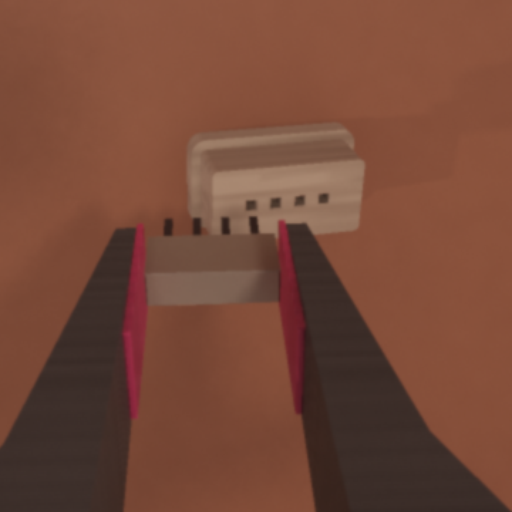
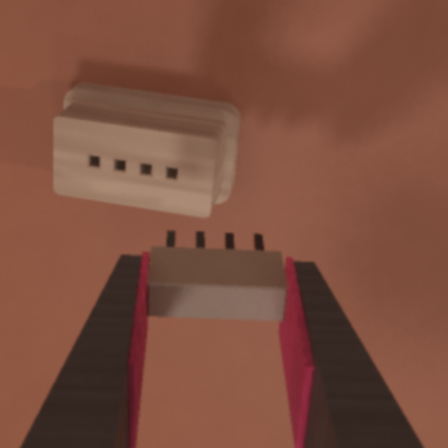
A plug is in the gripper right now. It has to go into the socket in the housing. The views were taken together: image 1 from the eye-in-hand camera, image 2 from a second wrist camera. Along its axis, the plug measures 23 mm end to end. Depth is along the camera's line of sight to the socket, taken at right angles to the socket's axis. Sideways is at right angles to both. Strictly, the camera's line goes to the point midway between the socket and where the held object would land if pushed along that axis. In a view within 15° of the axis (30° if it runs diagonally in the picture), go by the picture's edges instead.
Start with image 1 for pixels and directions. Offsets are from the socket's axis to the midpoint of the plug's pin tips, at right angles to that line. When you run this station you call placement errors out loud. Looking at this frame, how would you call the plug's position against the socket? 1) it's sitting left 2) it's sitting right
1
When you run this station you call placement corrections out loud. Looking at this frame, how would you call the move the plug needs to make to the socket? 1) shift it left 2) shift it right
2
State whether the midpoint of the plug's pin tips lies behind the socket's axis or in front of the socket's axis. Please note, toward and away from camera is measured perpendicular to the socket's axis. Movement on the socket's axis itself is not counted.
In front
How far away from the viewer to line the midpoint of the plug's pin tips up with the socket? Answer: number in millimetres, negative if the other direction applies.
+12.9
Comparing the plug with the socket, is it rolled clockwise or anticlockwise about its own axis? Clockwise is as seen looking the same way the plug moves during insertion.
Anticlockwise
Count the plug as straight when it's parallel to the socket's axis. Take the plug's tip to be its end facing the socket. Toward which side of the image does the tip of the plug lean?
Right
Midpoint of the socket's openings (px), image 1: (288, 202)
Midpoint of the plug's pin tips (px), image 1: (211, 221)
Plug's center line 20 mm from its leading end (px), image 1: (212, 280)
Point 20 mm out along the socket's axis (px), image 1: (320, 251)
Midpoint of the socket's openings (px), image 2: (132, 167)
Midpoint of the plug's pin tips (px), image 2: (214, 235)
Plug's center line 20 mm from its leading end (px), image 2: (216, 294)
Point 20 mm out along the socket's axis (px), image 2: (100, 211)
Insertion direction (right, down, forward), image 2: [0.19, -0.45, 0.88]
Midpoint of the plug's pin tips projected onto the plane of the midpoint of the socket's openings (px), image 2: (227, 205)
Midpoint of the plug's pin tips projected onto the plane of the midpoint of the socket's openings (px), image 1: (196, 189)
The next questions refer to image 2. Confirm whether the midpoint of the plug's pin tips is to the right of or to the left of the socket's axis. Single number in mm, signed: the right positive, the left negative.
+19.2
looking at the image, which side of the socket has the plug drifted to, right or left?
right
